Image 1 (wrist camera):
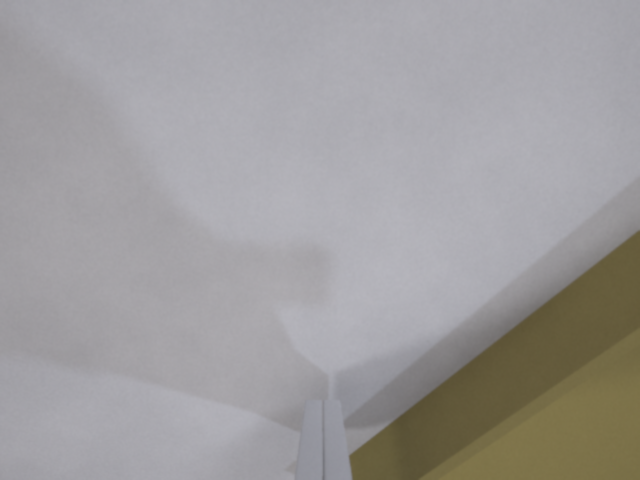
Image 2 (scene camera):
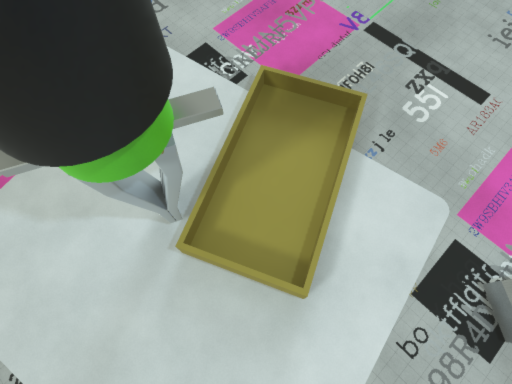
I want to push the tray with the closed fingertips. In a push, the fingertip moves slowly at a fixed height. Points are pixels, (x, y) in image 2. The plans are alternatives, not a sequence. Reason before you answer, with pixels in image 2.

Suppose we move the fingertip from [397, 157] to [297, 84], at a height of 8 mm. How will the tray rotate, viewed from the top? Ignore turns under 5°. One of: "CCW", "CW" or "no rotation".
Center of mass: [279, 171]
Looking along the push, its line passes 73 mm right of the center of mass.
Pushing on the right turns it counterclockwise.
Answer: CCW

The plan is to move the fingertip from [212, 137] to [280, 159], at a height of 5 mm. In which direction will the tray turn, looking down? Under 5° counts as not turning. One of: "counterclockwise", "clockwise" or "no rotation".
Center of mass: [279, 171]
Looking along the push, its line passes 11 mm left of the center of mass.
Pushing on the left turns it clockwise.
Answer: clockwise
